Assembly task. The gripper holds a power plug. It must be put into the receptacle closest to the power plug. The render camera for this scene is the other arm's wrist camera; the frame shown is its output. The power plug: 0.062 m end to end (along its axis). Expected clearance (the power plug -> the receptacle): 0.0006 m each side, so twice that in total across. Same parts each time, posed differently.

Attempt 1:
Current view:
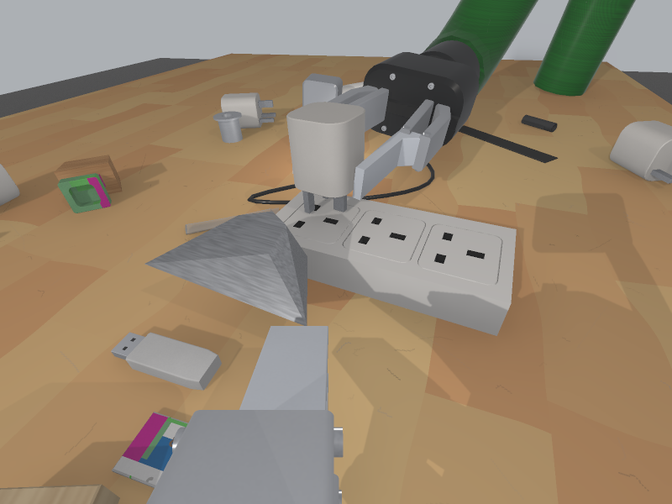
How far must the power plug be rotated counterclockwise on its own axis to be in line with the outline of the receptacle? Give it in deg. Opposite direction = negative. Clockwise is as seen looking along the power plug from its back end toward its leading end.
6

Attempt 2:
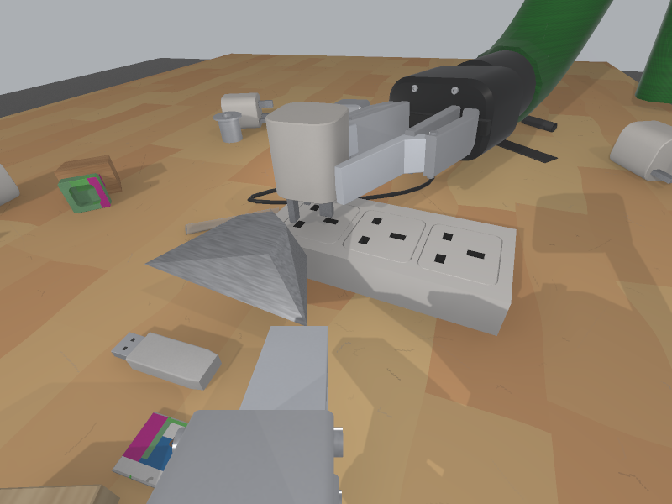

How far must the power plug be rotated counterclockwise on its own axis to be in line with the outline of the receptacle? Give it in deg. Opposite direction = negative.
-6

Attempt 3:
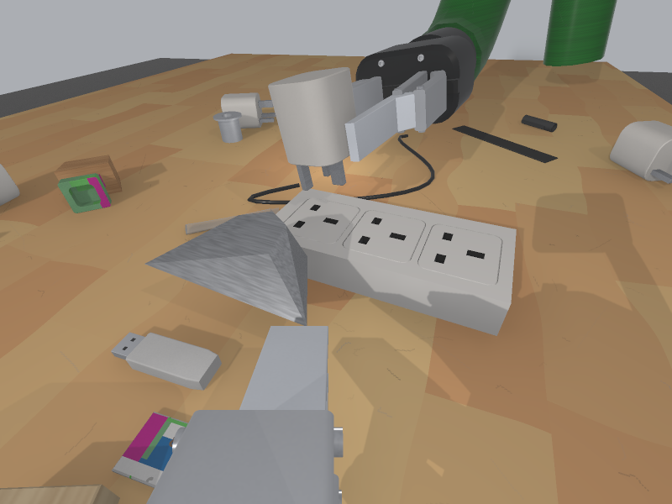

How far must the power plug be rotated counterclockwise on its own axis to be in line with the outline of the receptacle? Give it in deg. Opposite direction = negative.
11

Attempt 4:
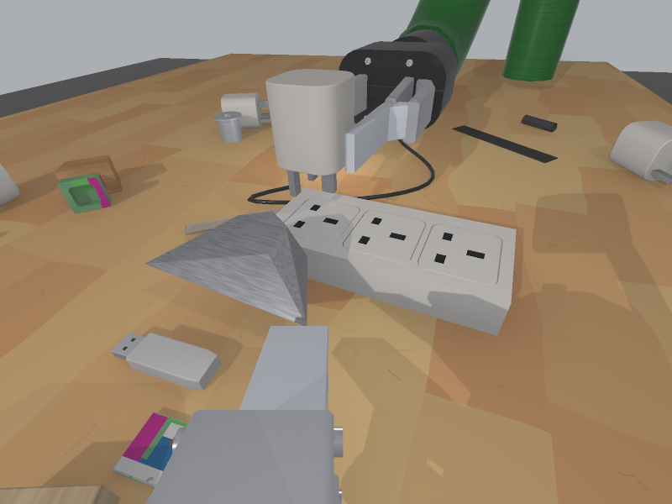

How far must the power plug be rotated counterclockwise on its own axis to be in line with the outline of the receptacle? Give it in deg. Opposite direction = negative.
0

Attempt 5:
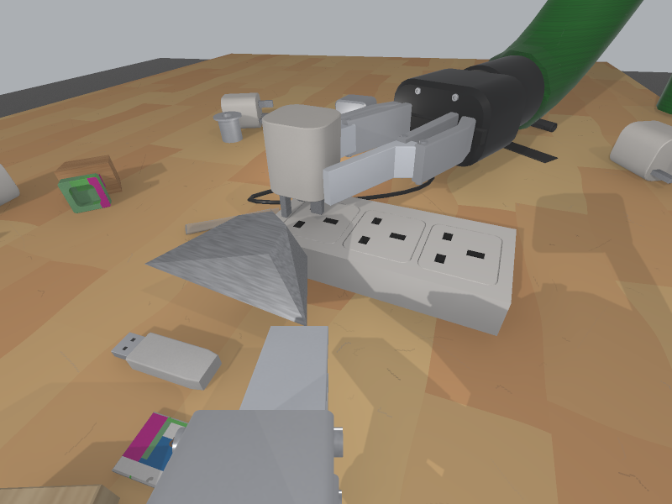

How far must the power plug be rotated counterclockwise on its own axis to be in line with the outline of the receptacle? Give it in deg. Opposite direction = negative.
-2

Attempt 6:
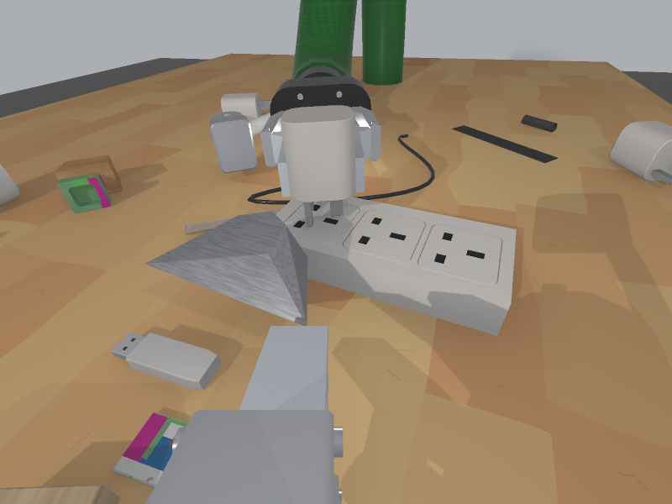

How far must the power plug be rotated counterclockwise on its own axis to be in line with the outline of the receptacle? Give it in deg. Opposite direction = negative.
-27

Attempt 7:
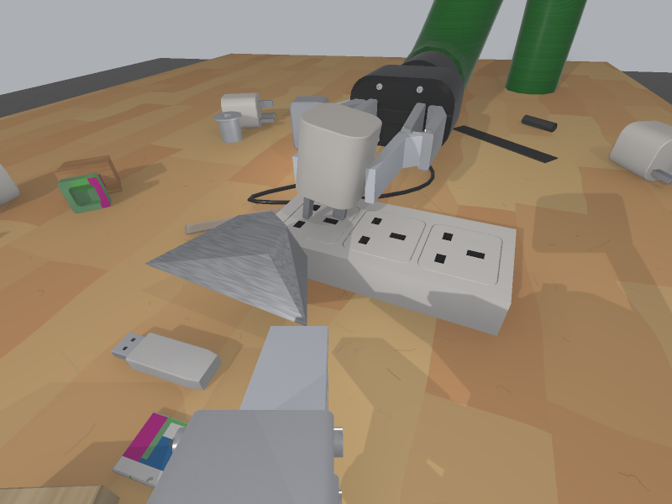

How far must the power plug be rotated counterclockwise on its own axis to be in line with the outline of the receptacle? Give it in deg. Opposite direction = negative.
0

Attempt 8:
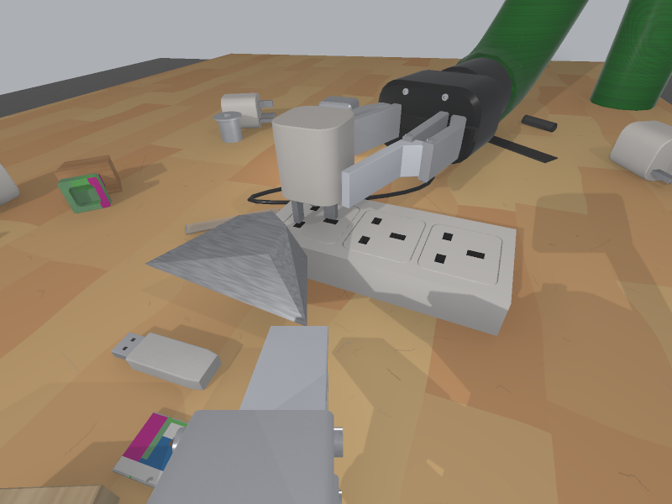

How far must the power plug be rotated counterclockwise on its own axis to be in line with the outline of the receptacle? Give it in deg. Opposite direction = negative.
0
